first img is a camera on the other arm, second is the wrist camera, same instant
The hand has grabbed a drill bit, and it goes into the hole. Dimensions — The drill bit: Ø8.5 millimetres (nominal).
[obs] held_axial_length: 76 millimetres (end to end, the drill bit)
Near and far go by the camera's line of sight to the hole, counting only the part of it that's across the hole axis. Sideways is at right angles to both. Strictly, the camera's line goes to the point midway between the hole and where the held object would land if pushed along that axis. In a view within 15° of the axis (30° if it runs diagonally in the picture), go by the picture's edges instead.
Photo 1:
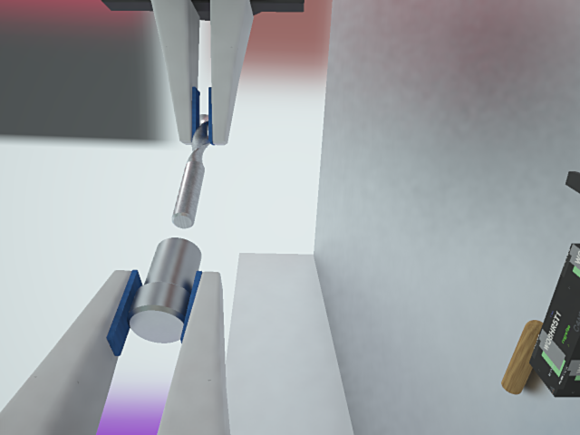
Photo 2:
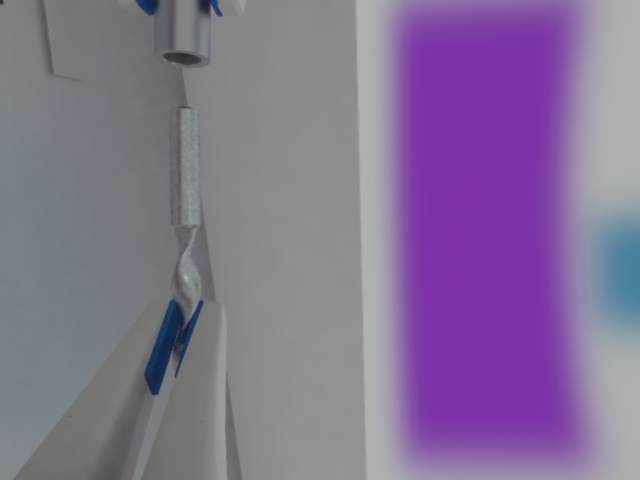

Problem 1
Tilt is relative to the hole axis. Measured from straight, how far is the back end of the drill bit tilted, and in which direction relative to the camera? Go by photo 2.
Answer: 2°, toward the camera

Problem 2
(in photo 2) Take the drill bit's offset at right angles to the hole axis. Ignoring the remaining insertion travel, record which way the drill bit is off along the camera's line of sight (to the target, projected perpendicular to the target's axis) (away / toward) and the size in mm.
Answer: Toward, 2 mm

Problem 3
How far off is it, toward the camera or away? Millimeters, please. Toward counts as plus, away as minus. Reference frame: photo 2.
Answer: +2 mm

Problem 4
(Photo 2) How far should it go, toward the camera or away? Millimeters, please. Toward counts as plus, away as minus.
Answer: -2 mm

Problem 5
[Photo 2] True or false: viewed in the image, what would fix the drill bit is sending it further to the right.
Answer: False
